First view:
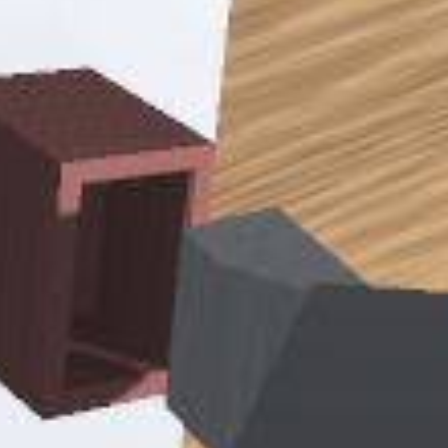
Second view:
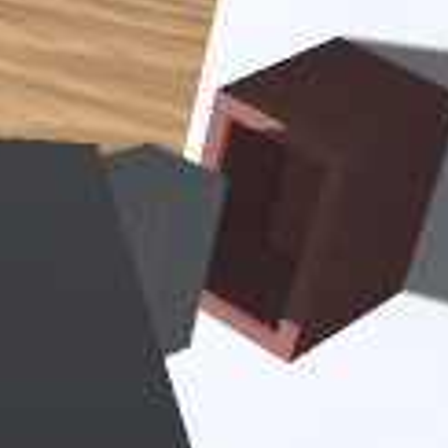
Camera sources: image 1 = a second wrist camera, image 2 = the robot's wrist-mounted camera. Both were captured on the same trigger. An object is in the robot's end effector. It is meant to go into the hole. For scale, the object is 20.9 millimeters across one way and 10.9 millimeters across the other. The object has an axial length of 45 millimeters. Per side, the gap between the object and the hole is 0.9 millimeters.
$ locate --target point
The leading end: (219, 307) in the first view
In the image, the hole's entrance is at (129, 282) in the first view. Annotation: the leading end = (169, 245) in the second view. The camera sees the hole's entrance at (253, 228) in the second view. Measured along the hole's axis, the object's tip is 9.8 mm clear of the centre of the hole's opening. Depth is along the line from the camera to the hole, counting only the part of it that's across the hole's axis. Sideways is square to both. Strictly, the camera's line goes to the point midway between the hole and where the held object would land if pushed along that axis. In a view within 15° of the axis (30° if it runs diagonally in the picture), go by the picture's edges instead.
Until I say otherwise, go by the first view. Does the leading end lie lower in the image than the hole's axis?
No
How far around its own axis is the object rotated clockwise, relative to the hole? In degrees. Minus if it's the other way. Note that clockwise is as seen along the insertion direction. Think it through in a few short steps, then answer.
Across its leading end, its midline runs from (172, 320) to (264, 294)
Matched to the hole, that would run from (173, 316) to (263, 299)
So it's rolled about 5° counterclockwise
Answer: -5
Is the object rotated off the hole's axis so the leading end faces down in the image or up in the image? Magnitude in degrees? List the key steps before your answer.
Leading end at (219, 307)
10 mm back along its center line: (276, 360)
If it were straight, that would be at (277, 349)
The difference has a component of 10.4 px down in the image
At about 10.42 px/mm, that's 10.4 / 10.42 = 1.0 mm
Its rear end leans asin(1.0 / 10) = 6° that way, so its leading end points up in the image
Answer: Up, 6°
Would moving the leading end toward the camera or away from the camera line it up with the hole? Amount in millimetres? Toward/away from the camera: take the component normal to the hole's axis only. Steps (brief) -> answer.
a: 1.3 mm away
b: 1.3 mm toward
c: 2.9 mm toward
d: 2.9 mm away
The first view: leading end at (219, 307), hole at (129, 282)
The second view: leading end at (169, 245), hole at (253, 228)
Let g be the gap along the axis, d the offset away from the first view's camera, and s the offset downward in the first view
s ≈ -3.3 mm
In the first view it looks 8.5 mm out along the axis: 0.65 g + 0.76 d + 0.01 s = 8.5
In the second view it looks -2.8 mm across the axis (down is positive): -1.0 d - 0.02 s = -2.8
Solving: g = 9.8 mm, d = 2.9 mm
Answer: c
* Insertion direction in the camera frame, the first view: [-0.61, -0.42, 0.67]
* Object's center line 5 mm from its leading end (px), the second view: (142, 254)
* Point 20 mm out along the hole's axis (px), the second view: (142, 287)
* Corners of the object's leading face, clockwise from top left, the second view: (149, 142), (228, 177), (190, 347), (115, 308)
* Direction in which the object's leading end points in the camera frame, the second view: [0.67, -0.20, 0.72]
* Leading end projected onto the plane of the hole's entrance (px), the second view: (222, 217)
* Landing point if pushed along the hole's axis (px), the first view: (165, 269)
